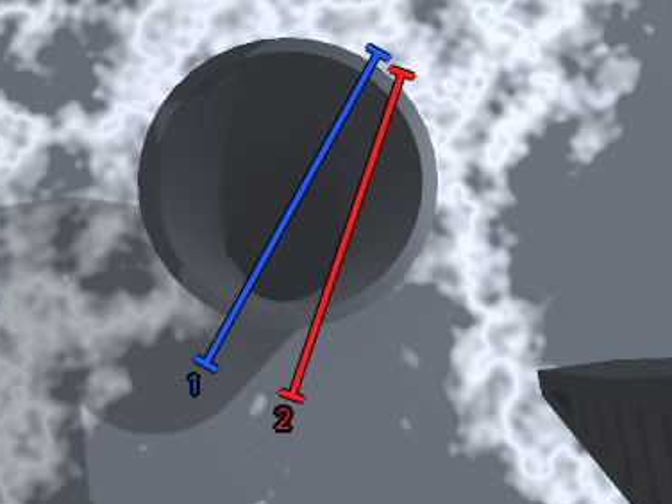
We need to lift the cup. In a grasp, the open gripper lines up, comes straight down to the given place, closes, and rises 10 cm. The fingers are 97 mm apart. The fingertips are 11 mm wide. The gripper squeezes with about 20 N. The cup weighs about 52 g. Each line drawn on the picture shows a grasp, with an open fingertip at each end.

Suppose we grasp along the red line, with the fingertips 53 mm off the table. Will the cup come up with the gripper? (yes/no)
yes
